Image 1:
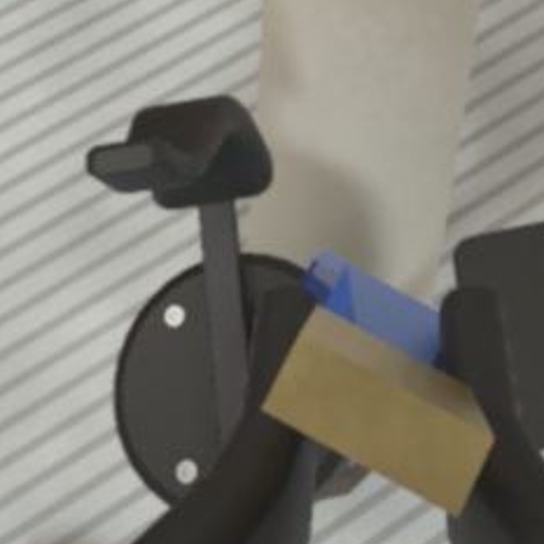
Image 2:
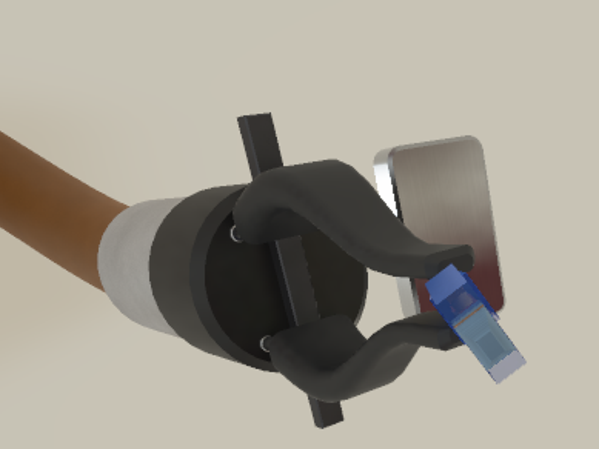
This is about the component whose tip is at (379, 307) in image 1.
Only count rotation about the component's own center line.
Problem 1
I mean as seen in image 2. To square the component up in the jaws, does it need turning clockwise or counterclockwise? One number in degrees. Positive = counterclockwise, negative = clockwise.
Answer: -27.3

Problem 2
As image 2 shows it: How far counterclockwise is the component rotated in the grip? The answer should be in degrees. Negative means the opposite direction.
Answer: 27.3

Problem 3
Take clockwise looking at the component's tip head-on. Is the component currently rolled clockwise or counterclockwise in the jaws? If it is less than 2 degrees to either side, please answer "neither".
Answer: counterclockwise

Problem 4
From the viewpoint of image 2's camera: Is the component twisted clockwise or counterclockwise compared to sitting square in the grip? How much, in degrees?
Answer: counterclockwise, 27.3 degrees
